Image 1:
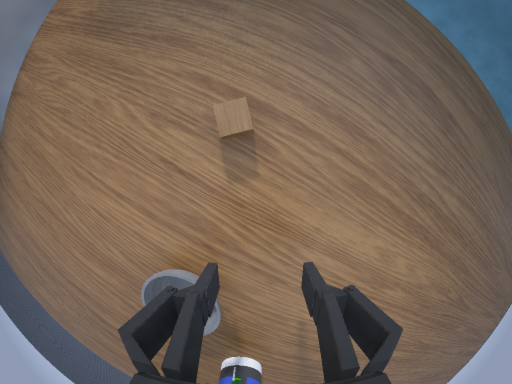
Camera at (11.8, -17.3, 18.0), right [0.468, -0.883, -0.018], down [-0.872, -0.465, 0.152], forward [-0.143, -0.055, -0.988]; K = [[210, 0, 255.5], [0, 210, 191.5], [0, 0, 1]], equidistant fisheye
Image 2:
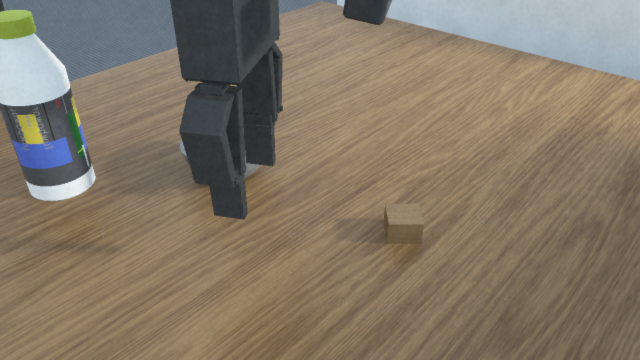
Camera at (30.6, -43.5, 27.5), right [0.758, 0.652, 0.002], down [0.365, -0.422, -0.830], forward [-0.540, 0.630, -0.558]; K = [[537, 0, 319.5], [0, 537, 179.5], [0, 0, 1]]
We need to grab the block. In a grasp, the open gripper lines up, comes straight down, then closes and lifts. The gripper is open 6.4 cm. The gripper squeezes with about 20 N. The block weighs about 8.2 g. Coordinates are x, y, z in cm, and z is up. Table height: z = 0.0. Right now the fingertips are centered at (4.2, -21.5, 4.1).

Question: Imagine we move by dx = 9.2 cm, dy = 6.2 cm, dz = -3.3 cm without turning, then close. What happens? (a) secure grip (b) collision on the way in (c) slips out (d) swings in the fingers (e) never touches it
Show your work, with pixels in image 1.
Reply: Open fingertips: (208, 131) and (286, 130)
Their height above the table: 0.8 cm
Way in: clear.
The fingers overlap it by 1.1 cm from their tips.
Width at the pads: 2.8 cm
Once gripped, the pads press on it head-on.
Weight: about 8.2 g
Center of mass: (234, 119), 0.8 cm horizontally from the middle of where it's gripped
The pads can hold that.
Answer: a
